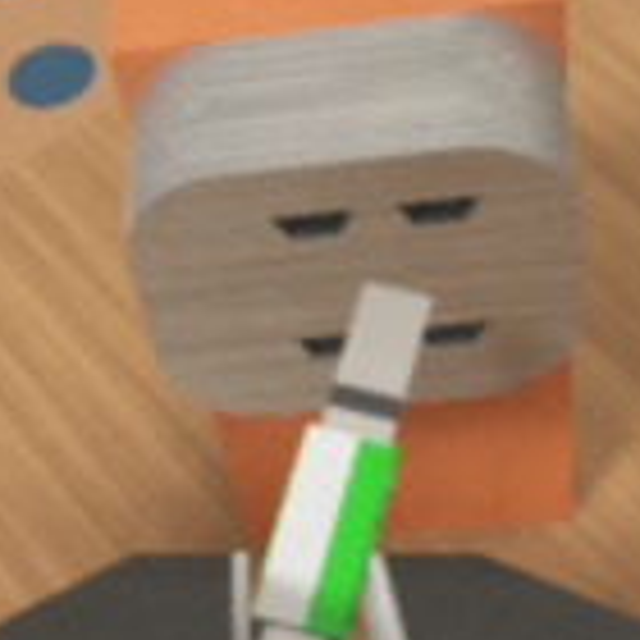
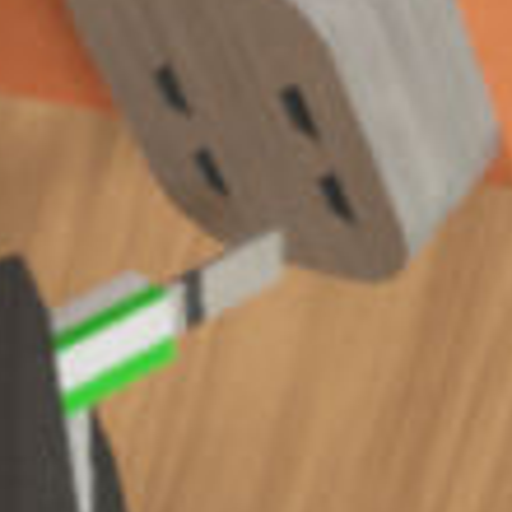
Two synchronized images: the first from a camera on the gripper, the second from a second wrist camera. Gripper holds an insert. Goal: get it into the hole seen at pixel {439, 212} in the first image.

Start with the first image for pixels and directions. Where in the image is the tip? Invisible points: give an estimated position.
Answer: (398, 295)
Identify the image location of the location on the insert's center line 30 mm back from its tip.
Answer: (301, 619)
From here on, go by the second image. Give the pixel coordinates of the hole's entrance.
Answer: (334, 198)
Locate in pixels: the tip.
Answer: (275, 249)
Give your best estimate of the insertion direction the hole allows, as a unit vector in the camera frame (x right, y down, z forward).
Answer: [0.63, -0.71, 0.32]
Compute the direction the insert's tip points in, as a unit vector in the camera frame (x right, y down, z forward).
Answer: [0.81, -0.44, 0.40]
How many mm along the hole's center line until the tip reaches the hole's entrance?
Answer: 11 mm
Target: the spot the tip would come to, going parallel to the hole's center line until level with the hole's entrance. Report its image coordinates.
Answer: (340, 172)
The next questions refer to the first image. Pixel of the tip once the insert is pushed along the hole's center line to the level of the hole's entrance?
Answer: (392, 199)
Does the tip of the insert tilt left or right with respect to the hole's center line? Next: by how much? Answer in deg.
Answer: right, 17°
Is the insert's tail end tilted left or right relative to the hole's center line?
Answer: left
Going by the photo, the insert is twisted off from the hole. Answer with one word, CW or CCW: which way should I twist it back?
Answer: CCW
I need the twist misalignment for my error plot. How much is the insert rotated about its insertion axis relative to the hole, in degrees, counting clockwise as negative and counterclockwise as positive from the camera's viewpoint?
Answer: -9°
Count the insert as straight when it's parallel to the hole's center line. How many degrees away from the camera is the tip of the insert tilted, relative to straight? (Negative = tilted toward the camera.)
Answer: -9°
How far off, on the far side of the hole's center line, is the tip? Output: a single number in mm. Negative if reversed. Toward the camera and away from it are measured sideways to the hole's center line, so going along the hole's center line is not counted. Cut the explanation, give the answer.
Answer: -2
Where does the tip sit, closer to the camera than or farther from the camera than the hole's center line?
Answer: closer
